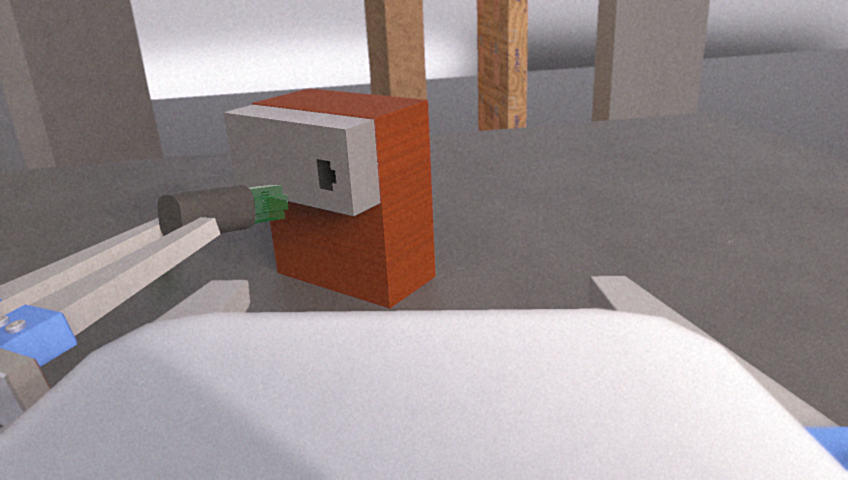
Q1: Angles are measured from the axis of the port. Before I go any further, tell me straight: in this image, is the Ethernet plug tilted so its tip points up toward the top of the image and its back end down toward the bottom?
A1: No
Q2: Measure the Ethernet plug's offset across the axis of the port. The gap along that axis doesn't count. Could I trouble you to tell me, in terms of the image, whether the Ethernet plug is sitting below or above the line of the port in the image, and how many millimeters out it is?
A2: Below, 2.3 mm
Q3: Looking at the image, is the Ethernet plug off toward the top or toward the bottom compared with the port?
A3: It's off toward the bottom of the image.
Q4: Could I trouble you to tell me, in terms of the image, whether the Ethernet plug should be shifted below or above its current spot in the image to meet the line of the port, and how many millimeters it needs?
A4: Above, 2.3 mm
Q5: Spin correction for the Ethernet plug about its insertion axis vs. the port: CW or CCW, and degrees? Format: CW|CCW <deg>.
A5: CW 8
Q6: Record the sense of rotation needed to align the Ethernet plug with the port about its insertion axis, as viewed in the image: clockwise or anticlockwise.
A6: clockwise
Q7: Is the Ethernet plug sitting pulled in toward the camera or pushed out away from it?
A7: Pulled in toward the camera, 4.6 mm.
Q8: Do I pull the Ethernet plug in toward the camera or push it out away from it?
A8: Push it out away from the camera, 4.6 mm.
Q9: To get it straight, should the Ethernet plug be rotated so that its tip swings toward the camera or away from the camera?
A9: Toward the camera
